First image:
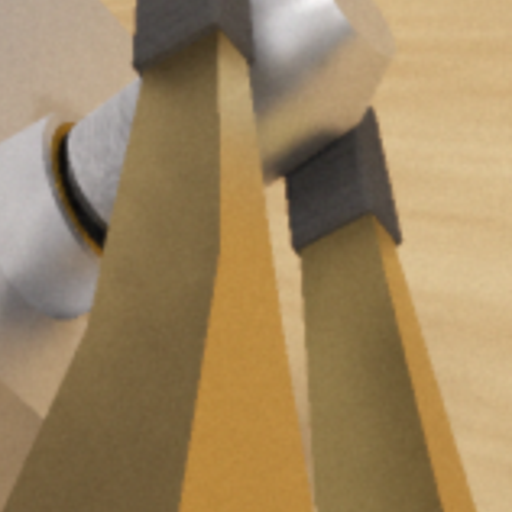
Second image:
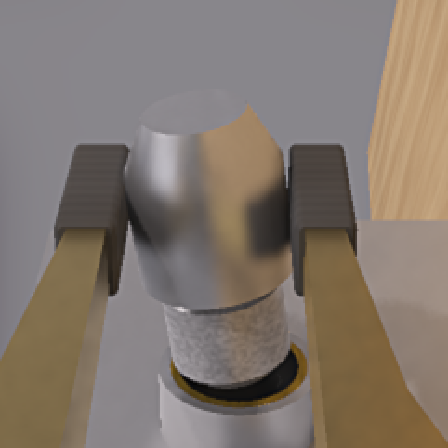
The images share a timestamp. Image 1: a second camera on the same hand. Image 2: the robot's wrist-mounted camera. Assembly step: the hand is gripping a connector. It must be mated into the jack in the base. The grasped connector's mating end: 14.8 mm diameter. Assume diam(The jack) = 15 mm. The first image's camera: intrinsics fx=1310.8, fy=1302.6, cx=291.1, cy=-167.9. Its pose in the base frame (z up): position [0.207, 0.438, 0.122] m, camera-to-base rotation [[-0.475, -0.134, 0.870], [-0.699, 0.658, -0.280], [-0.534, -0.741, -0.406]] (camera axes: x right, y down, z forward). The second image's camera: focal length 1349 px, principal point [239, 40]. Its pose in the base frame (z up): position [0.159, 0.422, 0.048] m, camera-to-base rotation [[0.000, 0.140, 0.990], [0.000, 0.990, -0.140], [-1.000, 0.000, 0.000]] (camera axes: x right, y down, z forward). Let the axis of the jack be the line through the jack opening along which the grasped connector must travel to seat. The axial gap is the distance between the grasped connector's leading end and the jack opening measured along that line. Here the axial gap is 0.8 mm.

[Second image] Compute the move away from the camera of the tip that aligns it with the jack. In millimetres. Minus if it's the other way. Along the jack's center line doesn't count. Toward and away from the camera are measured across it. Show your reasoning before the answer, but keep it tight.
The second image: tip at [233, 363], jack at [239, 365]
The first image: tip at [102, 191], jack at [100, 194]
Let g be the gap along the axis, d the offset away from the second image's camera, and s the offset to the right in the second image
s ≈ -0.6 mm
In the second image it looks 0.3 mm out along the axis: 0.82 g + 0.57 d = 0.3
In the first image it looks -0.2 mm across the axis (down is positive): -0.56 d + 0.83 s = -0.2
Solving: g = 0.7 mm, d = -0.5 mm
=> +0.5
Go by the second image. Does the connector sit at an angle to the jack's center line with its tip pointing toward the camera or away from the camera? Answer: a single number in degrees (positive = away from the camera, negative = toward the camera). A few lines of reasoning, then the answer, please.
If it were straight, the connector would be seen about 56° from end-on
It's seen about 56° from end-on
Its tail end leans 56 - 56 = 0°
=> 0
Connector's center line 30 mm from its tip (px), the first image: [321, 30]
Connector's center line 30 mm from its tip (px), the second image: [199, 146]
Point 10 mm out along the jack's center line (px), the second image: [239, 296]
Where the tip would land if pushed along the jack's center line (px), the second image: [233, 368]
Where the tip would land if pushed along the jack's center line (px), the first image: [96, 195]
